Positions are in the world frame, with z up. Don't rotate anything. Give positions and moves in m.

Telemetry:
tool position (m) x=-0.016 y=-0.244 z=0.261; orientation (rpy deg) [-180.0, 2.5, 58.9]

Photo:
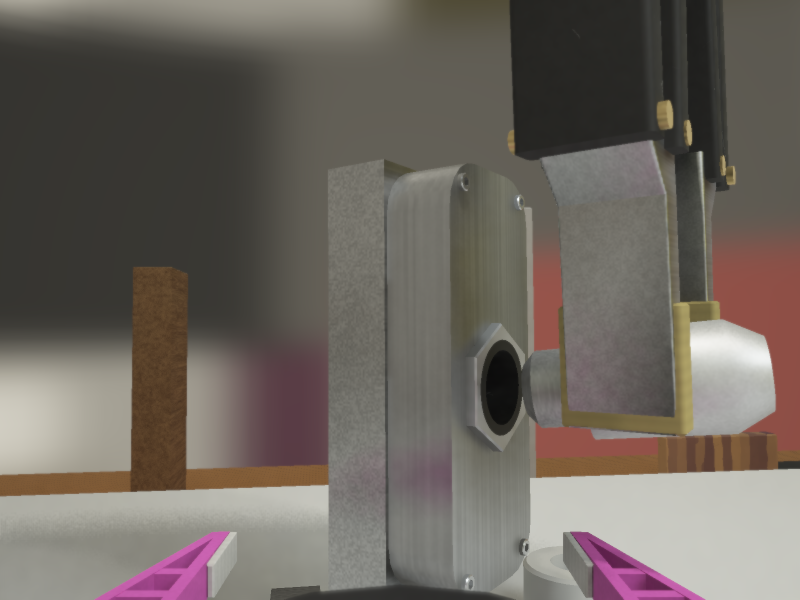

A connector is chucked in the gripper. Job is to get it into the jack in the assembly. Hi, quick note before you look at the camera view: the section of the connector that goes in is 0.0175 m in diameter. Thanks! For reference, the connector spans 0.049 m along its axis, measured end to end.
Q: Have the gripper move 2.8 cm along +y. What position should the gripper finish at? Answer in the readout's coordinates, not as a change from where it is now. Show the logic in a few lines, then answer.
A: Now at x=-0.016 y=-0.244 z=0.261
Move by x=0.000 y=0.028 z=0.000
x: -0.016 + 0.000 = -0.016
y: -0.244 + 0.028 = -0.216
z: 0.261 + 0.000 = 0.261
So: x=-0.016 y=-0.216 z=0.261
